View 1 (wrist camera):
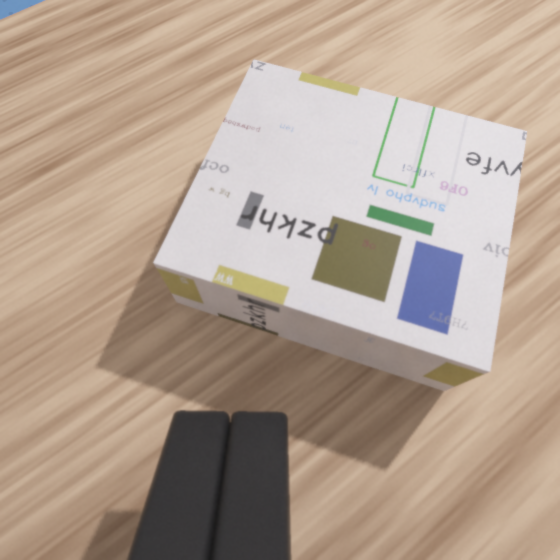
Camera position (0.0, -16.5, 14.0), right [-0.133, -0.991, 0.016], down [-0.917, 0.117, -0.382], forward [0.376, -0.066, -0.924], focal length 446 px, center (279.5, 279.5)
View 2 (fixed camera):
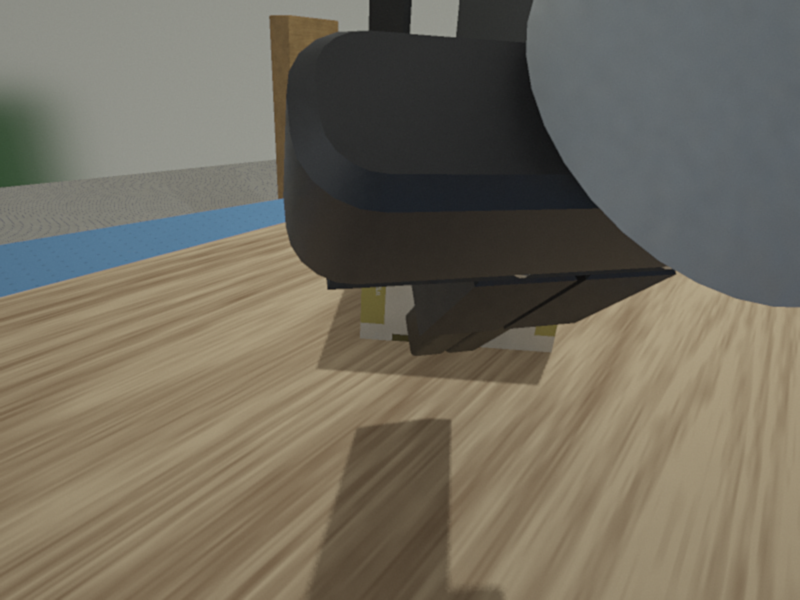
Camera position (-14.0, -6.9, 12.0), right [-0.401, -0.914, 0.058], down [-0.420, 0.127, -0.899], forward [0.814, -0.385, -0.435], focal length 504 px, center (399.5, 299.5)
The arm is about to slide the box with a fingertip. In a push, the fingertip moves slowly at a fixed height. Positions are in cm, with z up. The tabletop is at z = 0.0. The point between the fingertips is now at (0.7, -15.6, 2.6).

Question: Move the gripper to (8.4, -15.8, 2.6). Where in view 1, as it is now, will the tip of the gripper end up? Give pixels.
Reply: (213, 173)

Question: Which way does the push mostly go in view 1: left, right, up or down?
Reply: up

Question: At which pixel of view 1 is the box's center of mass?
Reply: (345, 219)

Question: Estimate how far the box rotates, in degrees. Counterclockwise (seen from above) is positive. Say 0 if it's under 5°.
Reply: -35

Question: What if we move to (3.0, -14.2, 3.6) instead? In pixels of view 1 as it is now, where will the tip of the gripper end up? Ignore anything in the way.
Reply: (159, 338)

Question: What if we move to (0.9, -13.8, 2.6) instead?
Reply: (154, 440)
